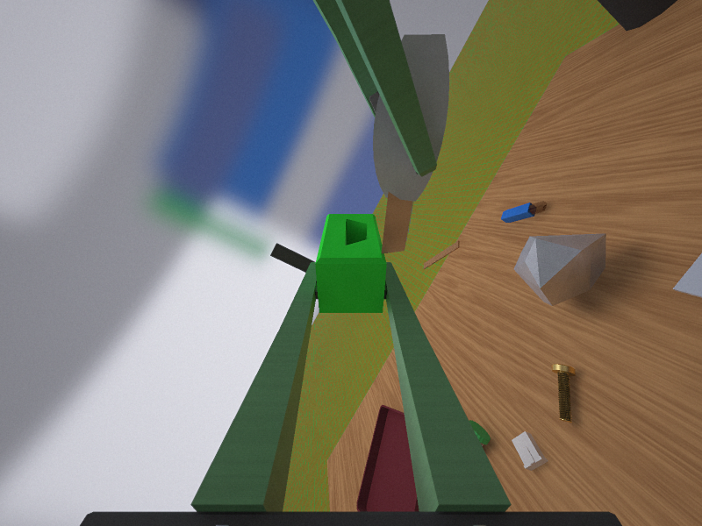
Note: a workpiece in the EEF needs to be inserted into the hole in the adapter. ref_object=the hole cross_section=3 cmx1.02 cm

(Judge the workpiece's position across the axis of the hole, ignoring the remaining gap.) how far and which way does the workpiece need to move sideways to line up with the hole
17.2 mm left
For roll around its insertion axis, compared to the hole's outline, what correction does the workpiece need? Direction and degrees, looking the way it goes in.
Counterclockwise 16°
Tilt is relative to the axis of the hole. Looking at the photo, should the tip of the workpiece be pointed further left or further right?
It should be pointed further right.
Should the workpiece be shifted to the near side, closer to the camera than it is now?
No
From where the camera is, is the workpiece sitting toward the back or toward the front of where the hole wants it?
front
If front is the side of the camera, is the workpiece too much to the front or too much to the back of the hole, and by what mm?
Too much to the front, 9.7 mm.
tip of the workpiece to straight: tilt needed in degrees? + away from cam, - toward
-3°
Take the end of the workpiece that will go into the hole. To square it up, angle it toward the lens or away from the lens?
Toward the lens
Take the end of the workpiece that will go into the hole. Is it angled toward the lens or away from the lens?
Away from the lens
